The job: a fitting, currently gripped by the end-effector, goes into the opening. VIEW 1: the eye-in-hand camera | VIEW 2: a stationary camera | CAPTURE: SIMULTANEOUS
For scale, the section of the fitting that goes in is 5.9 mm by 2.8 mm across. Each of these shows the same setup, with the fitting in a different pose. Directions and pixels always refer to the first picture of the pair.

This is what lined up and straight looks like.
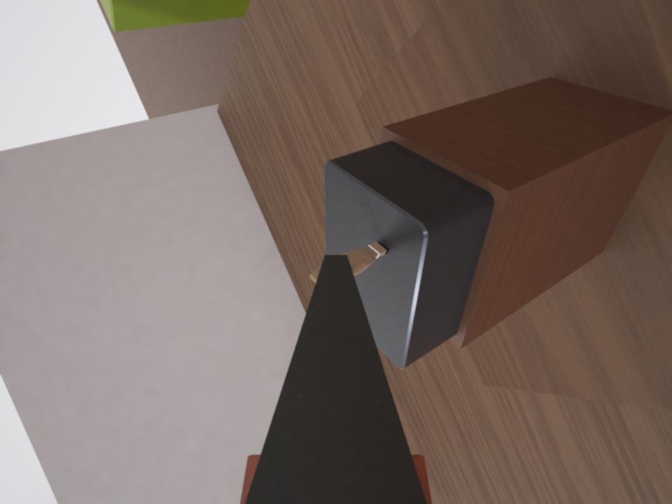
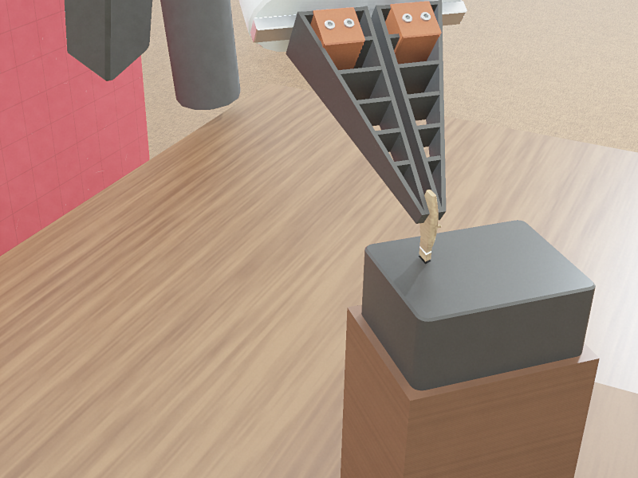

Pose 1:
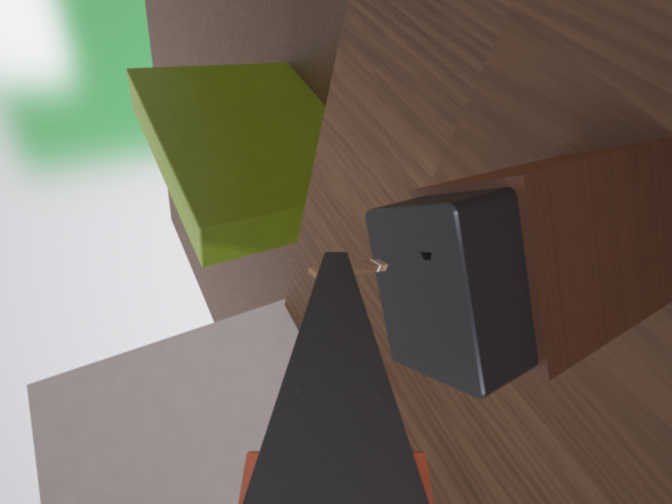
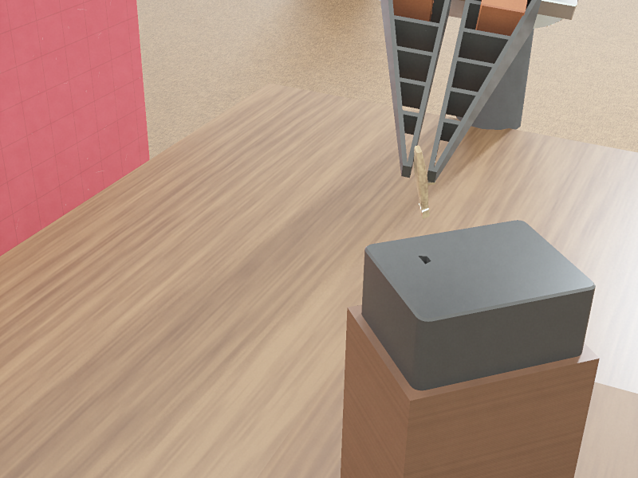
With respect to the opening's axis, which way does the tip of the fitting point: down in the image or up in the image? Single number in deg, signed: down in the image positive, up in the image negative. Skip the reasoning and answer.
10

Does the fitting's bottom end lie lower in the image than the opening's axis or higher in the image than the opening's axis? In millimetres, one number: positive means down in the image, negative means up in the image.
-1.8

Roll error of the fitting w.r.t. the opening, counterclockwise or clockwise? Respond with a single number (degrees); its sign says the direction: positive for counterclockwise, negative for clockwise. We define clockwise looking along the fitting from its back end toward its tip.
-15

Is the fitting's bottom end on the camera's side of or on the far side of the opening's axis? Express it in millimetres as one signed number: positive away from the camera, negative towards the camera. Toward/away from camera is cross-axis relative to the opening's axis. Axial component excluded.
-0.5

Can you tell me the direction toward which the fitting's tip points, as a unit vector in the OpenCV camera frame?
[0.87, -0.07, 0.48]
